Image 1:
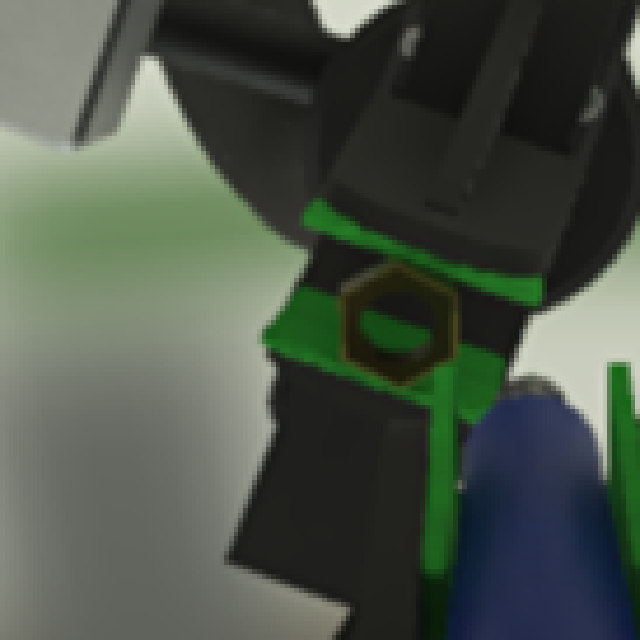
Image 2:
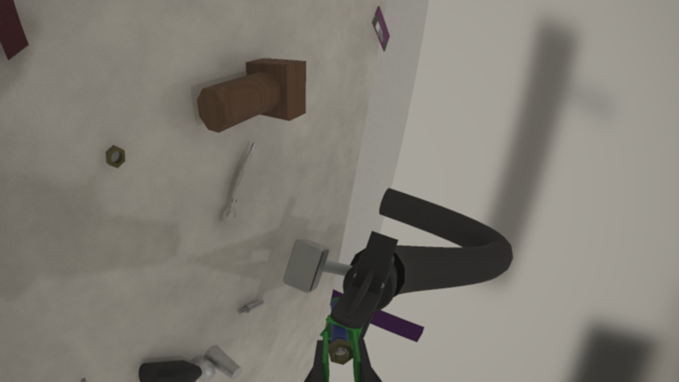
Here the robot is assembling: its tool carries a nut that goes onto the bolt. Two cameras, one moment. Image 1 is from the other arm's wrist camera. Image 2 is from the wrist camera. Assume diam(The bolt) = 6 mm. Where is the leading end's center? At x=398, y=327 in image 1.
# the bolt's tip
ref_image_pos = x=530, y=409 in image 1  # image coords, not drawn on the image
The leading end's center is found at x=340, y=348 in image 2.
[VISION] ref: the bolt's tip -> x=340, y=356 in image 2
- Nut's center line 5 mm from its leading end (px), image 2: x=340, y=354
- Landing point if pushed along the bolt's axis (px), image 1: x=389, y=357
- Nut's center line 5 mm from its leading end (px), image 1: x=398, y=316
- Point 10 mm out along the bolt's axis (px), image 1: x=528, y=380

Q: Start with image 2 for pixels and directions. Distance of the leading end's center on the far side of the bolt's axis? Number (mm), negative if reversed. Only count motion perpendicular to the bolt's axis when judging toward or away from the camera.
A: -11.5

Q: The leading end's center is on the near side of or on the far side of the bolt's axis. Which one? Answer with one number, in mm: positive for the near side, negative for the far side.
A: 11.5

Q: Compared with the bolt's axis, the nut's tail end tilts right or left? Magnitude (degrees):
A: 1.3° right
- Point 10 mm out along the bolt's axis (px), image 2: x=341, y=367
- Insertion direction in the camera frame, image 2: [-0.03, 0.04, 1.00]
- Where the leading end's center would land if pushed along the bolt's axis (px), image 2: x=339, y=336
